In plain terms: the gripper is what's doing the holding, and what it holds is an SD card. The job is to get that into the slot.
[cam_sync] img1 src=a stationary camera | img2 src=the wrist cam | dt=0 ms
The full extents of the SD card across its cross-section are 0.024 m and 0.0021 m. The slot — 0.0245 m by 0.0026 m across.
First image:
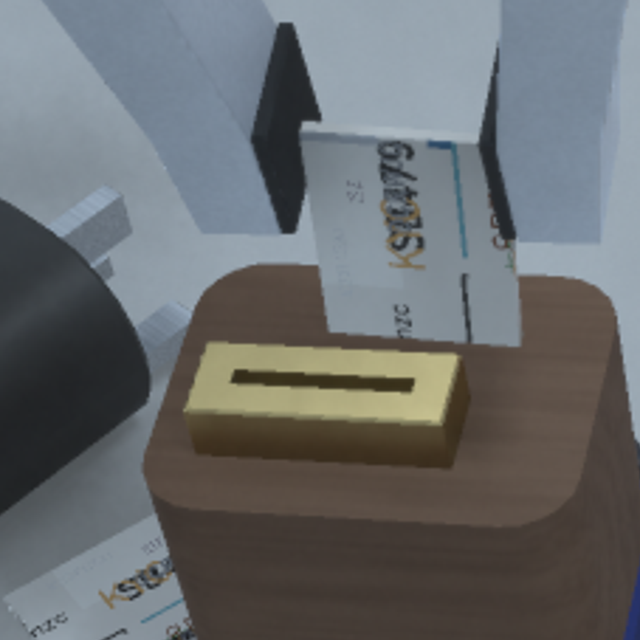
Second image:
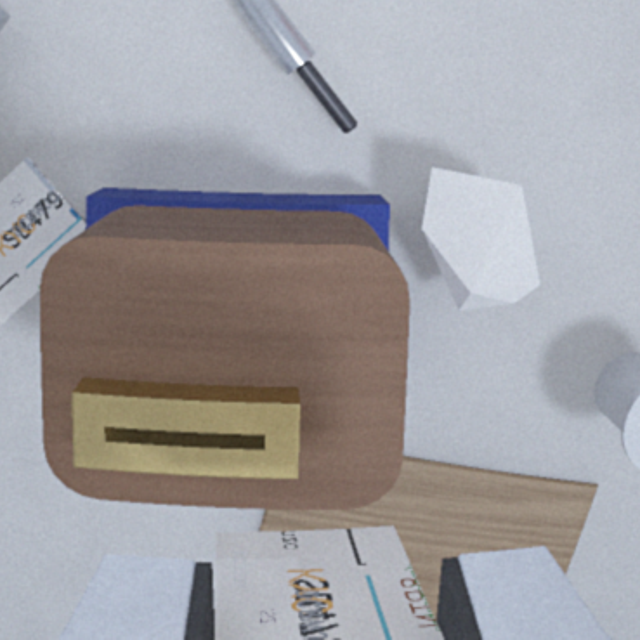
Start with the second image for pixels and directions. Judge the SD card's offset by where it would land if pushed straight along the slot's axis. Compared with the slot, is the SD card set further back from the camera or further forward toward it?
Further back
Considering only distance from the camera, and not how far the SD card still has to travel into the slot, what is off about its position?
It is too far from the camera
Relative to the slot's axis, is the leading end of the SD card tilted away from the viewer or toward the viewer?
Away
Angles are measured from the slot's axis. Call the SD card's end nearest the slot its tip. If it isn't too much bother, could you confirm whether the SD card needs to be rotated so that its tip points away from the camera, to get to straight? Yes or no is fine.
No
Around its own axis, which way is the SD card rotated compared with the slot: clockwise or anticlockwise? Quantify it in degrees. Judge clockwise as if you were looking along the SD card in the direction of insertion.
Anticlockwise, 1°
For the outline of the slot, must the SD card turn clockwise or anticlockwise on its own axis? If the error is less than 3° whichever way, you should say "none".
none
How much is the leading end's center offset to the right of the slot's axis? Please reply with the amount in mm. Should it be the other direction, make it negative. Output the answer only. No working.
+19
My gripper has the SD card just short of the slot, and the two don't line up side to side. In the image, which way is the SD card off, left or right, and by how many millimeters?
Right, 19 mm
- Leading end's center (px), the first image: (425,334)
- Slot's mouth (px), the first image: (322,381)
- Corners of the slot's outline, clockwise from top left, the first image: (234,369), (416,378), (411,393), (229,383)
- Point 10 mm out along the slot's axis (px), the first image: (308,326)
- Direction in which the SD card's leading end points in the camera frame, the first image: [0.01, 0.63, 0.78]
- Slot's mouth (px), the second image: (184,439)
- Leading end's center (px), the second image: (305,536)
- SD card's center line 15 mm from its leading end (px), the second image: (316,587)
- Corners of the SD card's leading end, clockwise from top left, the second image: (216,531), (393,525), (392,538), (216,544)
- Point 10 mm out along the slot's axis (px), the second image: (177,464)
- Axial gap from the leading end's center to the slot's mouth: 17 mm
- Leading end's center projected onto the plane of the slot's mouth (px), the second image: (302,486)
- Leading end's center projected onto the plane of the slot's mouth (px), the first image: (446,430)
